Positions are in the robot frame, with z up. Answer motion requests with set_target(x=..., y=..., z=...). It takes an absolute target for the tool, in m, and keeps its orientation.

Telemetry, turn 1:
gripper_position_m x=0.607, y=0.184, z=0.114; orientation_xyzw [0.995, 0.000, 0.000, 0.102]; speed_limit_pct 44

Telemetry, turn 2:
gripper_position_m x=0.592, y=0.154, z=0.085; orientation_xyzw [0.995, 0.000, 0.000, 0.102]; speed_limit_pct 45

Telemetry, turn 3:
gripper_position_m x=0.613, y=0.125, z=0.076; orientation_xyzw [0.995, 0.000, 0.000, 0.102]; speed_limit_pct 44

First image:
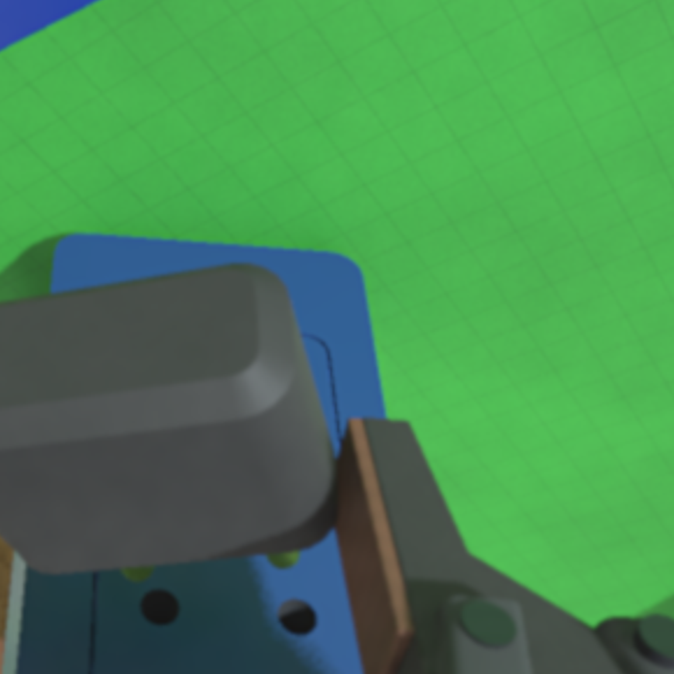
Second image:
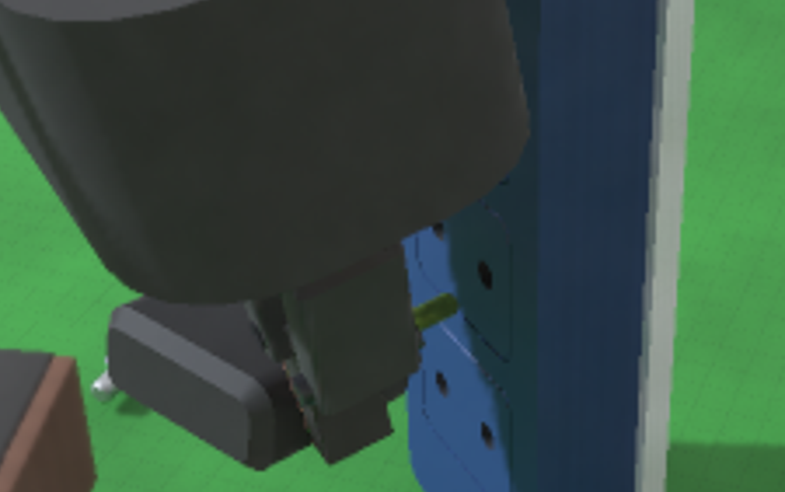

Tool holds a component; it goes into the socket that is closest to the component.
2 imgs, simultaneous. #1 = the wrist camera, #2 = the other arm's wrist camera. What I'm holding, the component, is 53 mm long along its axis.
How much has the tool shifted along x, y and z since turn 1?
x=0.006, y=-0.059, z=-0.038

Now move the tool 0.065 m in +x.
set_target(x=0.678, y=0.125, z=0.076)
